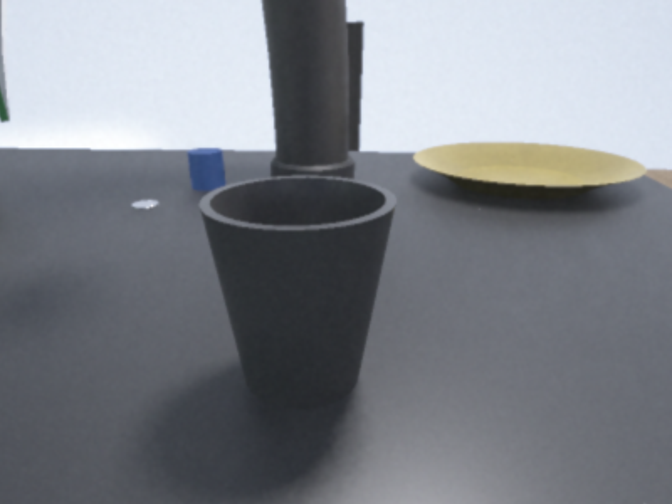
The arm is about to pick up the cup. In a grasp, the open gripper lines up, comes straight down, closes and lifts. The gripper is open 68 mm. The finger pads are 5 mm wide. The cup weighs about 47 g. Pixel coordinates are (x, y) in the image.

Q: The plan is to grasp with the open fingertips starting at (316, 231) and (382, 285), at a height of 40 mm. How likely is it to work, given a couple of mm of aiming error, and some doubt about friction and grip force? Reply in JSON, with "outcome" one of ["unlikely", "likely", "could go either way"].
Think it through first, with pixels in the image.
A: Way in: a finger hits the cup at (393, 197).
Answer: {"outcome": "unlikely"}
